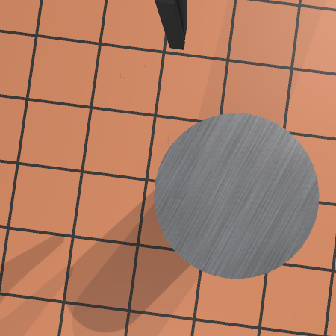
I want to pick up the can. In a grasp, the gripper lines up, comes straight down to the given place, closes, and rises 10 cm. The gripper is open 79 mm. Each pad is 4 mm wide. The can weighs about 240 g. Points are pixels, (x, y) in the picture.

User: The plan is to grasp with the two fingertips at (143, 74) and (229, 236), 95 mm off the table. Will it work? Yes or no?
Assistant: No
